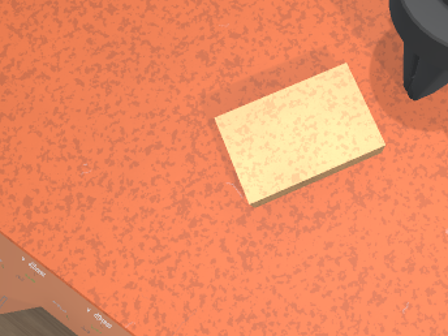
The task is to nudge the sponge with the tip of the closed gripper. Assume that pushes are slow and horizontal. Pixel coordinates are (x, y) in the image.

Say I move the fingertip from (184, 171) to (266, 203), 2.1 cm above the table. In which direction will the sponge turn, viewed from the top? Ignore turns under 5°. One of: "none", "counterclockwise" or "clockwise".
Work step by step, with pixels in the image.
In the image, it goes mostly right.
The center of mass is at (300, 135).
The push's line passes below the center of mass.
Pushing right, below the center of mass, turns it counterclockwise.
Answer: counterclockwise
